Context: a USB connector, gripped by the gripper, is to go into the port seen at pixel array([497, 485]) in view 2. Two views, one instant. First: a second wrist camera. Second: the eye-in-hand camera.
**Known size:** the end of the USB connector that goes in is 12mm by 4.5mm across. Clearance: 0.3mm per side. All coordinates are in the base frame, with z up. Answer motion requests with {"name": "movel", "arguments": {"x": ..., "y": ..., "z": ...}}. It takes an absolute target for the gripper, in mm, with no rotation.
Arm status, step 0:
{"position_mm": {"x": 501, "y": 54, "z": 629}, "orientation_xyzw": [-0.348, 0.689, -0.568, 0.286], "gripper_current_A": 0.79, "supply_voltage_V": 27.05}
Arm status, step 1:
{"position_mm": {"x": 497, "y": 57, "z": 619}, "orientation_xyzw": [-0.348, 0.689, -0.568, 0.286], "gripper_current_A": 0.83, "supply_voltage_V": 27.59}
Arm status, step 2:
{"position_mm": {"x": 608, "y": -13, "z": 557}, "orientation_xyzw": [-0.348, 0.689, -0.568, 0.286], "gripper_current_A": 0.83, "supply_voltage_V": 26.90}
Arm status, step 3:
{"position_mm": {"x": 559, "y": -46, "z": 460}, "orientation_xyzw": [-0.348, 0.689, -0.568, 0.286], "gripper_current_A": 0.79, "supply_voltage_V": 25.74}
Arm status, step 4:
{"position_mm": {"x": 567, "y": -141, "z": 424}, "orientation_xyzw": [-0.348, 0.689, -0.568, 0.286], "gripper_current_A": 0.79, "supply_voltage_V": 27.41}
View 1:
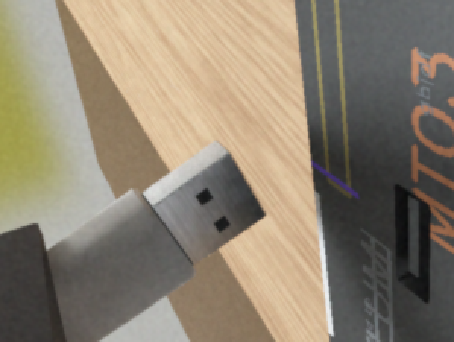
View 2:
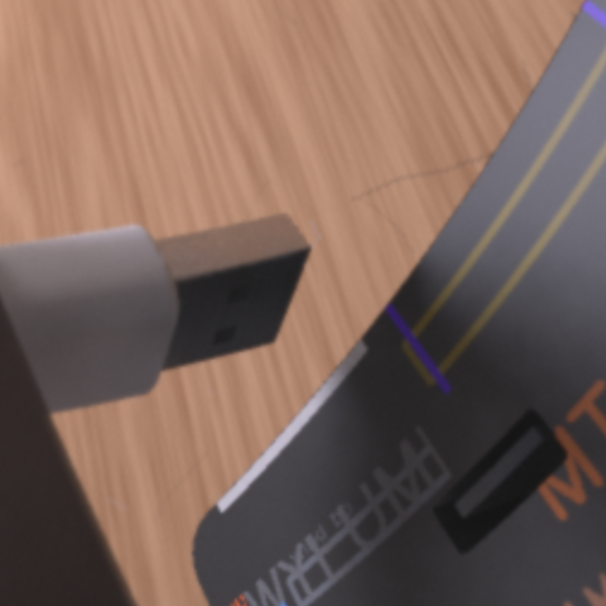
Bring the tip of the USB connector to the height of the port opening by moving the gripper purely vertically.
{"name": "movel", "arguments": {"x": 567, "y": -141, "z": 417}}
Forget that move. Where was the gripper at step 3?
{"x": 559, "y": -46, "z": 460}
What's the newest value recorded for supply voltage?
27.41 V
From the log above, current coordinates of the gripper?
{"x": 567, "y": -141, "z": 424}
